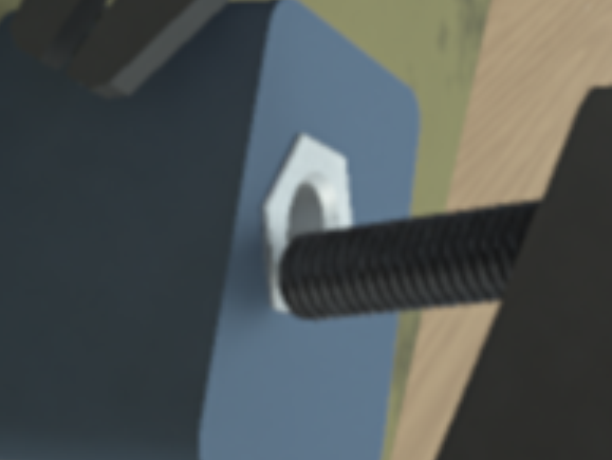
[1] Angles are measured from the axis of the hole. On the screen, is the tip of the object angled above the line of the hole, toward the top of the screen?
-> No
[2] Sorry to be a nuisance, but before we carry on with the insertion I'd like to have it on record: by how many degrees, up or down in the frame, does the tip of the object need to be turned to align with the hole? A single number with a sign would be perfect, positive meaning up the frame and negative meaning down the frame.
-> +7°
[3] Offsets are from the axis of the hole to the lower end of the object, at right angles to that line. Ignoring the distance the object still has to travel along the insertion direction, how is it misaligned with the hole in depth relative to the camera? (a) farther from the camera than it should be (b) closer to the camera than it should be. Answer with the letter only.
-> b
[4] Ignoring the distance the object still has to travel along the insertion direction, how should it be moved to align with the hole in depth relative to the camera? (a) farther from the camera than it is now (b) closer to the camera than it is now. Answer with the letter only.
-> a
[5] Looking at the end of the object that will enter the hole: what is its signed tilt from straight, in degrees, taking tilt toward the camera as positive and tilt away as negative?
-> -15°
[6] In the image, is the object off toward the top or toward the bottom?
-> Bottom
